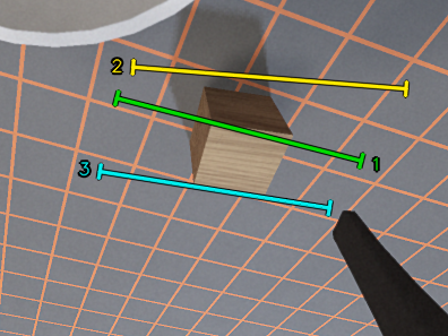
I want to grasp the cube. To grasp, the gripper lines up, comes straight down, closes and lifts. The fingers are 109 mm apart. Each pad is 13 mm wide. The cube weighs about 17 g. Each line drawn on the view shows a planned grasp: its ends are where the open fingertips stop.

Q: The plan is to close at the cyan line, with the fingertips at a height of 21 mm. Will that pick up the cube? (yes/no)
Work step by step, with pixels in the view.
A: Open fingertips: [99, 171] and [329, 208]
Way in: clear.
Between the pads: nothing. They close 3 mm to the side of it.
Answer: no
